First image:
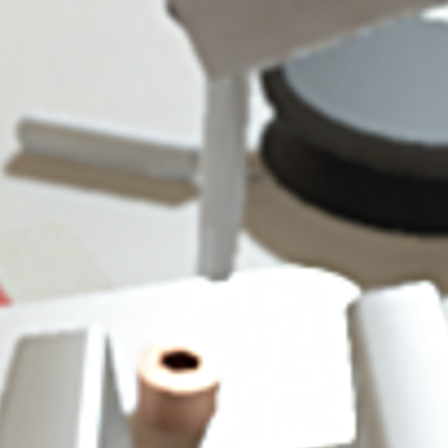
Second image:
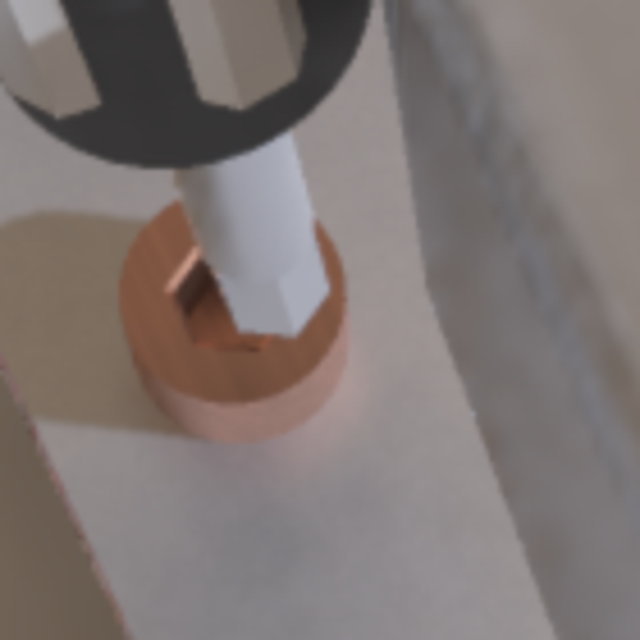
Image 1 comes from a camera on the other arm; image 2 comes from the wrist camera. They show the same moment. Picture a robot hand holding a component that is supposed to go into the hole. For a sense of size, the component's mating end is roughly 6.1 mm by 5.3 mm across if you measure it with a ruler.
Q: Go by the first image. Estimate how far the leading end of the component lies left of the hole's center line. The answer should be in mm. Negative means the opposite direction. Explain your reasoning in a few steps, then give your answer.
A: Leading end at x=216, y=276, hole at x=180, y=360
Gap along the axis ≈ 13.4 mm
Pushed straight in, it lands at x=210, y=352
Its miss has a component of 29.0 px right
Scale that way ≈ 6.79 px/mm
Offset = 29.0 / 6.79 = 4.3 mm
=> -4.3
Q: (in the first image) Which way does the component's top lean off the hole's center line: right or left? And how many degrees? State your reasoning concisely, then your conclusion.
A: Leading end at x=216, y=276
20 mm back along its center line: x=223, y=156
If it were straight, that would be at x=226, y=152
The difference has a component of 2.0 px left
At about 7.46 px/mm, that's 2.0 / 7.46 = 0.3 mm
Its top leans asin(0.3 / 20) = 1° that way, so its leading end points right
=> 1° left
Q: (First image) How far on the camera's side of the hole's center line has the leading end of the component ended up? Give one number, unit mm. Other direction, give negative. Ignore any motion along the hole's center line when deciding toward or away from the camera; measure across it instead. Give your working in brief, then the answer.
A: The first image: leading end at x=216, y=276, hole at x=180, y=360
The second image: leading end at x=273, y=288, hole at x=232, y=293
Let g be the gap along the axis, d the offset away from the first image's camera, and s the offset to the right in the first image
s ≈ 4.3 mm
In the first image it looks 12.3 mm out along the axis: 0.8 g + 0.6 d - 0.01 s = 12.3
In the second image it looks 2.2 mm across the axis (right is positive): 1.0 d - 0.1 s = 2.2
Solving: g = 13.5 mm, d = 2.6 mm
=> -2.6
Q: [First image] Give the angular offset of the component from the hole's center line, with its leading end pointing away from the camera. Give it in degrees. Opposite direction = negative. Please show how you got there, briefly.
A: Leading end at x=216, y=276
20 mm back along its center line: x=223, y=156
If it were straight, that would be at x=226, y=152
The difference has a component of 3.9 px closer to the camera
At about 3.66 px/mm, that's 3.9 / 3.66 = 1.1 mm
Its top leans asin(1.1 / 20) = 3° that way, so its leading end points farther from the camera
=> 3
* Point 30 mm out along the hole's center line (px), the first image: x=192, y=182
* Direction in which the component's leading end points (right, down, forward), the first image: [-0.05, 0.74, 0.67]
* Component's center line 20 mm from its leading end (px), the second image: x=231, y=157
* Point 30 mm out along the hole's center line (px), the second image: x=196, y=108
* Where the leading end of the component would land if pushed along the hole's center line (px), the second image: x=285, y=360
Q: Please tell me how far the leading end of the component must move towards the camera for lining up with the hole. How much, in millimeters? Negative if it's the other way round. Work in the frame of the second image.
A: -4.5
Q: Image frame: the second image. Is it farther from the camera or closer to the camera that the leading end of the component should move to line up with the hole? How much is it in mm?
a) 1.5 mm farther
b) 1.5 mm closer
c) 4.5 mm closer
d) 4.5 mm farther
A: d
